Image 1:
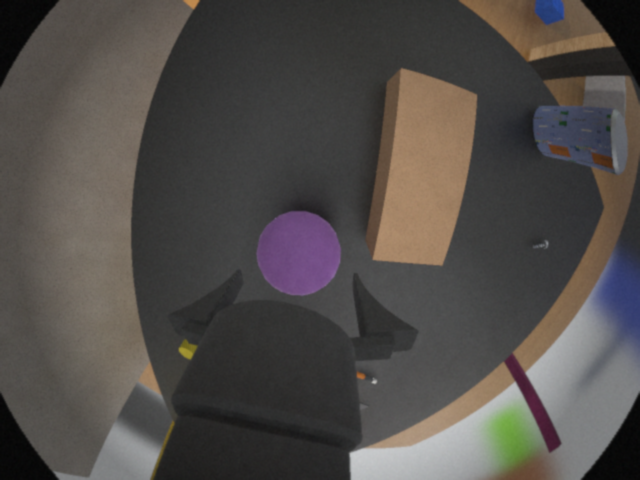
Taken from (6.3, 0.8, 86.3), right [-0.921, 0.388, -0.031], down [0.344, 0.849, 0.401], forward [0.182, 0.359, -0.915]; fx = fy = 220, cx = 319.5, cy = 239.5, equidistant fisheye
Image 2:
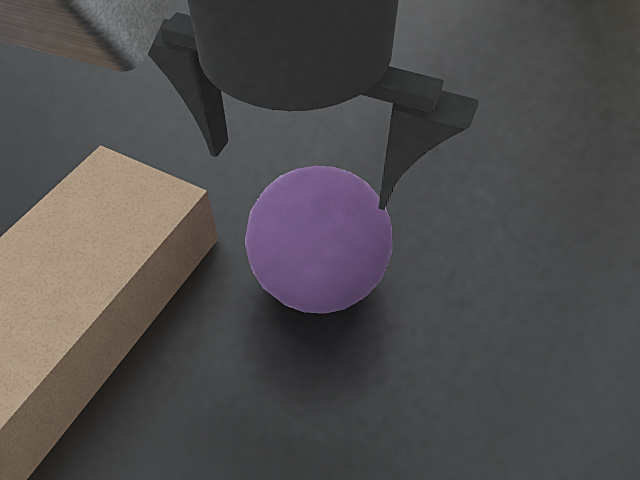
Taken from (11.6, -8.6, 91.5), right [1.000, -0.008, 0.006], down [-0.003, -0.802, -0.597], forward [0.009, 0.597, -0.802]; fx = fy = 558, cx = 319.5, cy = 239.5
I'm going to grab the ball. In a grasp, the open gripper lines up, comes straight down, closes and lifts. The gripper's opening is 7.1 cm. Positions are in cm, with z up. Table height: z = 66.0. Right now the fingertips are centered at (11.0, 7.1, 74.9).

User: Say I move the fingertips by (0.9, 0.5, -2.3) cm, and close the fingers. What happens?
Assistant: It slips out of the fingers as they lift.

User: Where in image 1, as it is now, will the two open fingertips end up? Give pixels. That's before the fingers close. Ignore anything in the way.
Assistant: (245, 268) and (339, 271)
